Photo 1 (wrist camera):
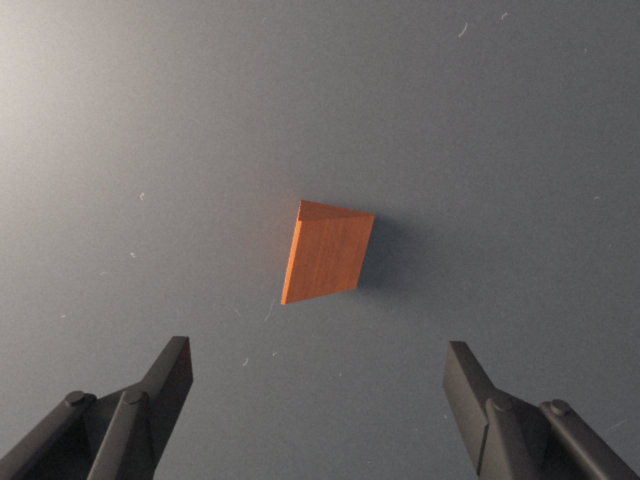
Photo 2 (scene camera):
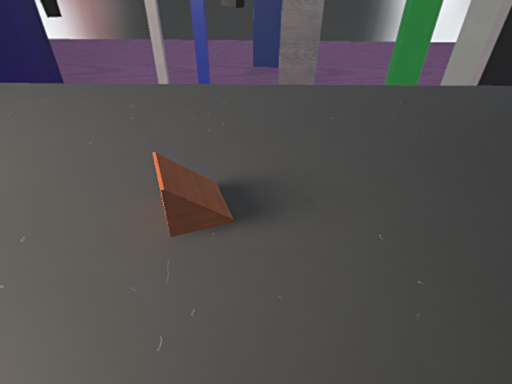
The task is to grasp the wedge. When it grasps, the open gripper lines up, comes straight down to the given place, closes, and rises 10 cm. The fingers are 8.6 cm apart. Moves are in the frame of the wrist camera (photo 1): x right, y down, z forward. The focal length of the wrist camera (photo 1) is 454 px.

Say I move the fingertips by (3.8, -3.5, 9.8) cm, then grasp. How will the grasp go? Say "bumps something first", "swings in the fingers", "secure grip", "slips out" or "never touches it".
bumps something first

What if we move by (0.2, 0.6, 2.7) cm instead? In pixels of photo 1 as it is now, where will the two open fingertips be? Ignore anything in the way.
(216, 356) and (432, 360)

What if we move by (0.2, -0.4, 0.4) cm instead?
(200, 344) and (447, 349)

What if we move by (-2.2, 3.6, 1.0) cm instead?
(136, 453) and (375, 457)

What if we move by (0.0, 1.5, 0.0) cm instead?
(191, 403) and (445, 408)

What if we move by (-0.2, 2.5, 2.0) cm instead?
(199, 410) and (424, 414)
